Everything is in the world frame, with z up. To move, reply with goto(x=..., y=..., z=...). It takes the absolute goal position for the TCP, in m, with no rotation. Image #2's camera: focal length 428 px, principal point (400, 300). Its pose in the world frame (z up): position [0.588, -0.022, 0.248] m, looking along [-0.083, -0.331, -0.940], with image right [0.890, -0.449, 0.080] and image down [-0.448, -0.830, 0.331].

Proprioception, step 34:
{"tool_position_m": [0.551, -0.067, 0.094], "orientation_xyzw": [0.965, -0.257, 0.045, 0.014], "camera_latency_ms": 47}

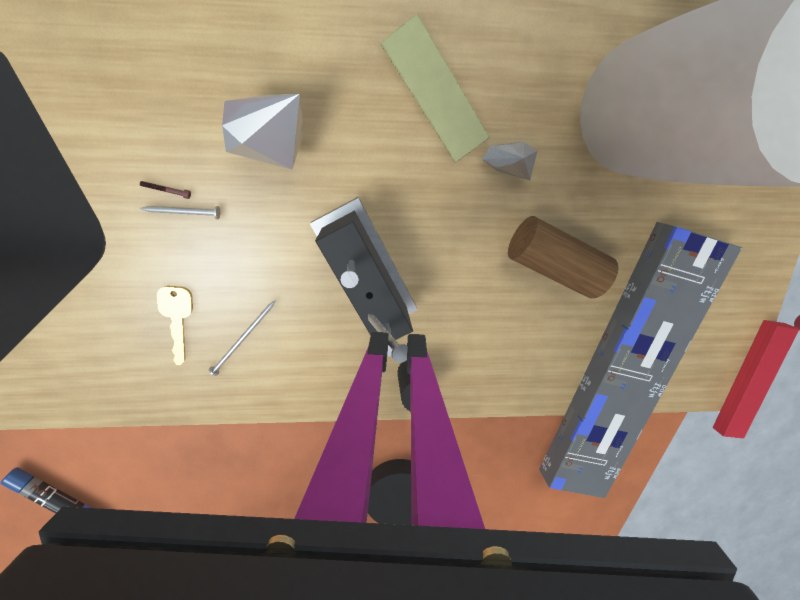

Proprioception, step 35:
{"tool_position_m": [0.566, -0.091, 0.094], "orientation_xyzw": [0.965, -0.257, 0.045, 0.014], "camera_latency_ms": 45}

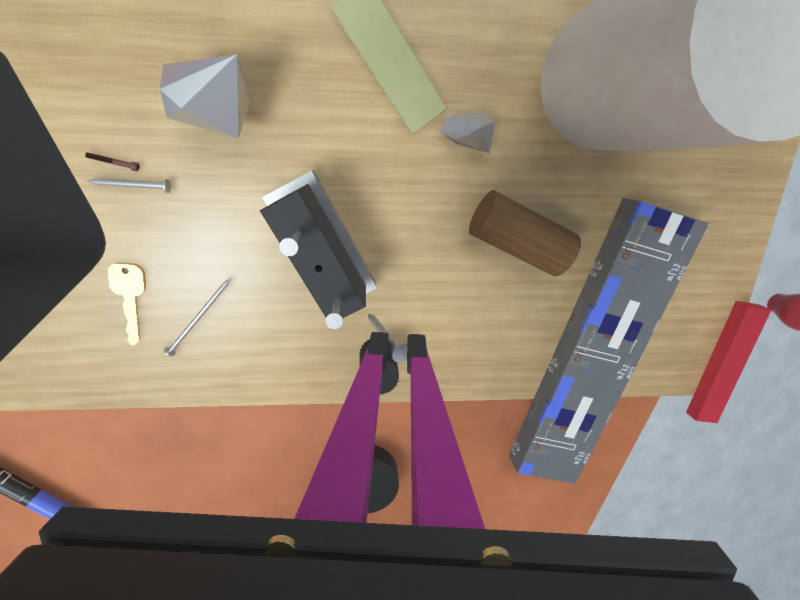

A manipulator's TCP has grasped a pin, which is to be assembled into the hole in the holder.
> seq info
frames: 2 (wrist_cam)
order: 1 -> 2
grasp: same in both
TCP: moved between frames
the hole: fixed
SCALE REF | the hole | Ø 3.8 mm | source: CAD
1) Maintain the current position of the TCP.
goto(x=0.566, y=-0.091, z=0.094)
